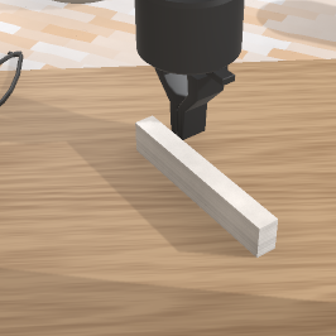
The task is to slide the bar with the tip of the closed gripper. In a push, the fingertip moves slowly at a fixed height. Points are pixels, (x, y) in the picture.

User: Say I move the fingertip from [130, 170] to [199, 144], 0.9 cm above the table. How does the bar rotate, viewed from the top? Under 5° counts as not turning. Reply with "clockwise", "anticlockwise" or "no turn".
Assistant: clockwise
